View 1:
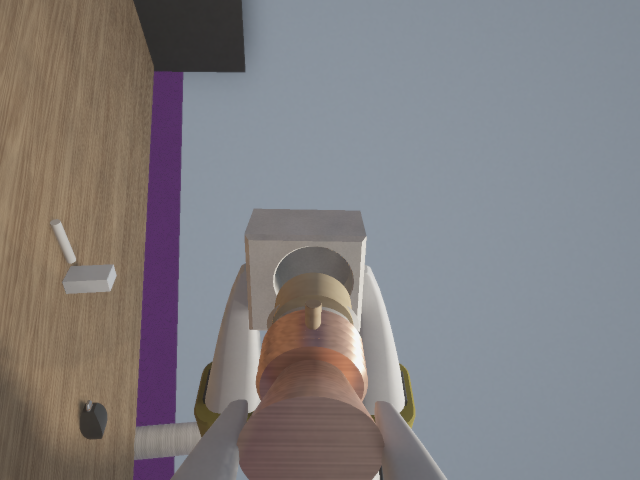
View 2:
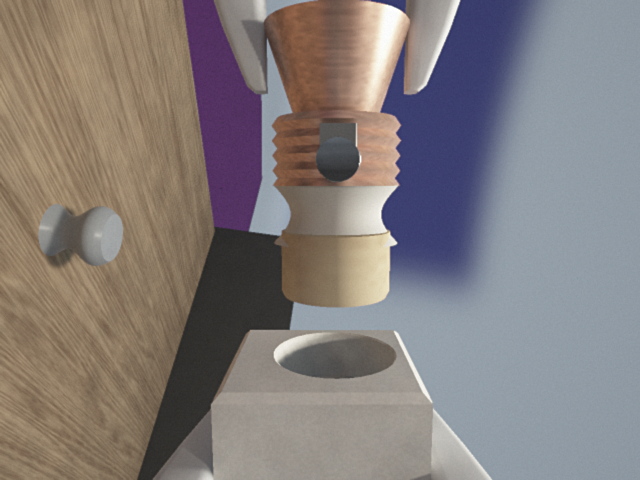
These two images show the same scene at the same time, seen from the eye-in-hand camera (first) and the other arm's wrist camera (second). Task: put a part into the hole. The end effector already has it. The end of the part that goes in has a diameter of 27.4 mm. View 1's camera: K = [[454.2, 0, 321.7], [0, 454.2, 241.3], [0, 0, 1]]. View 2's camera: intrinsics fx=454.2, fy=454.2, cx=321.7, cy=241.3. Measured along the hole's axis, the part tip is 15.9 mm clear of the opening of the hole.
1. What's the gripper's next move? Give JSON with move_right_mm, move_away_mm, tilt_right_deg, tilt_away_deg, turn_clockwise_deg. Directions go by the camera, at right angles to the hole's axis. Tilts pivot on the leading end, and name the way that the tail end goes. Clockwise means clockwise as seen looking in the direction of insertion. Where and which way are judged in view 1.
{"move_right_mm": 0.0, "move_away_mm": 0.0, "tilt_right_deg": 0, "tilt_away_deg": 0, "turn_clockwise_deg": 0}
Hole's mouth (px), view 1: [313, 282]
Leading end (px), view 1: [313, 303]
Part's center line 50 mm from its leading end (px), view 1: [311, 405]
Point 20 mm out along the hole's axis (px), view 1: [313, 310]
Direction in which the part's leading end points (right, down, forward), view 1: [-0.01, -0.41, 0.91]
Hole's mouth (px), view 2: [334, 352]
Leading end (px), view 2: [335, 293]
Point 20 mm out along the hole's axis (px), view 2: [335, 277]
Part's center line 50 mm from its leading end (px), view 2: [336, 93]
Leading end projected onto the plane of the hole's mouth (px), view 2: [334, 352]
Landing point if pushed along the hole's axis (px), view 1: [313, 282]
